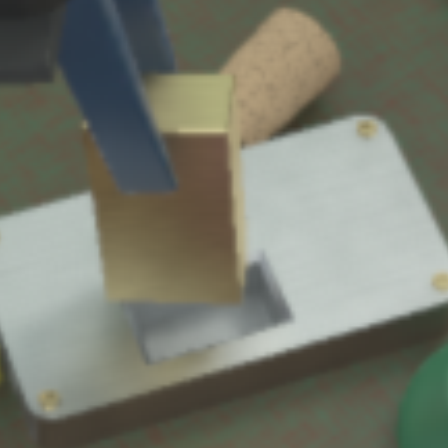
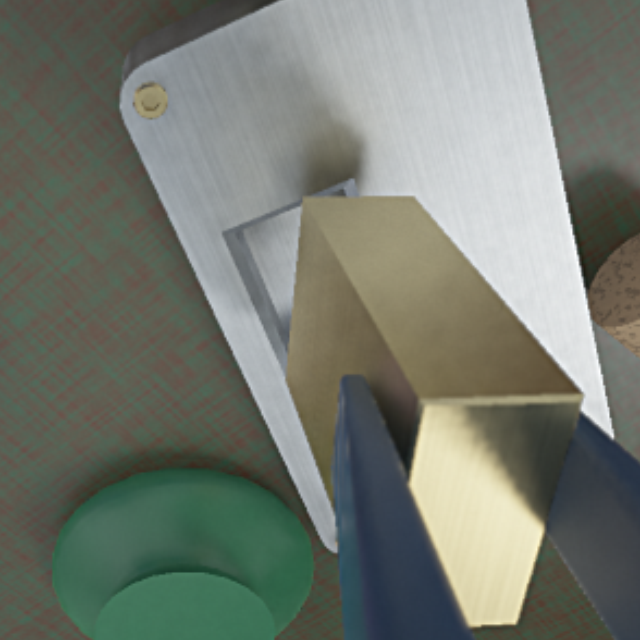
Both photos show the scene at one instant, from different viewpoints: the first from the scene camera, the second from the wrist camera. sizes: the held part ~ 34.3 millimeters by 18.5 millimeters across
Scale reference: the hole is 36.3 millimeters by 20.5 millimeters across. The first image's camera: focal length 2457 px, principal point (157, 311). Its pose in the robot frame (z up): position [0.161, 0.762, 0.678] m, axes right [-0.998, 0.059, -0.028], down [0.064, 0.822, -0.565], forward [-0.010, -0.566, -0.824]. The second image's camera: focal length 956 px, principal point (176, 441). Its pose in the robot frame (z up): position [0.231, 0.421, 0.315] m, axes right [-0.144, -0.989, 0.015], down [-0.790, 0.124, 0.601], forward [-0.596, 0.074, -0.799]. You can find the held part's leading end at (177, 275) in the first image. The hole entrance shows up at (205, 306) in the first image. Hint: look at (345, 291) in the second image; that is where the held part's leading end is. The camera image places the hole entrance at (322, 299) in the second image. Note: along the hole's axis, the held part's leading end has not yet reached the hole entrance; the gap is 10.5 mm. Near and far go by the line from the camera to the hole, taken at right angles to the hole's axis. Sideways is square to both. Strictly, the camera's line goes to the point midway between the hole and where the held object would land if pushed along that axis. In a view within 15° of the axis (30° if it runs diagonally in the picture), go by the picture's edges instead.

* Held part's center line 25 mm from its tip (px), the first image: (170, 210)
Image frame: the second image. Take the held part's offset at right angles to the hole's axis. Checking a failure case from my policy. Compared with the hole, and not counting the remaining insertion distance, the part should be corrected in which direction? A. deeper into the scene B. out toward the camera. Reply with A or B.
A
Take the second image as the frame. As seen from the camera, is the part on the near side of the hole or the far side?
near
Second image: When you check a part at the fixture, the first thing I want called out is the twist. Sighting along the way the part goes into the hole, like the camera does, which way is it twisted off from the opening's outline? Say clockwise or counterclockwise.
clockwise
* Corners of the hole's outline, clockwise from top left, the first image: (125, 295), (258, 256), (285, 317), (151, 357)
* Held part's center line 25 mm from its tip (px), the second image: (384, 362)
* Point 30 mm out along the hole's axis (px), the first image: (204, 237)
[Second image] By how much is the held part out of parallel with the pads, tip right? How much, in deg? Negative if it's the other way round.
-6
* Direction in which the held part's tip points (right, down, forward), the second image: [-0.09, -0.55, 0.83]
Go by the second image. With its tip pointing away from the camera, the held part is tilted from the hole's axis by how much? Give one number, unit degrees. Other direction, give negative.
1
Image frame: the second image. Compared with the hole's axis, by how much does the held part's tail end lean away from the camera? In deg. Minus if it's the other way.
-1
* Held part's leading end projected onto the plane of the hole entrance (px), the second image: (336, 264)
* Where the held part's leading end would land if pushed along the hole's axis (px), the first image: (178, 299)
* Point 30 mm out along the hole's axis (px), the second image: (348, 389)
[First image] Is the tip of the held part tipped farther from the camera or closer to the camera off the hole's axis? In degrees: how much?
5° closer
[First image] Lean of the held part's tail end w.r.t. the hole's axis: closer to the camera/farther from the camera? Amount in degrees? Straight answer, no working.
5° farther
